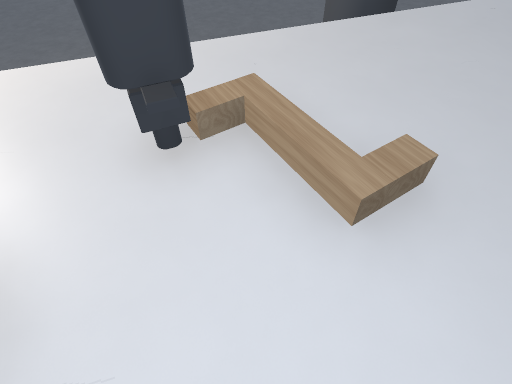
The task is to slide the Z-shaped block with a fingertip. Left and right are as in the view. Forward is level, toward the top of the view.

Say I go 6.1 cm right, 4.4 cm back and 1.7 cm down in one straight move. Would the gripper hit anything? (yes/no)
yes
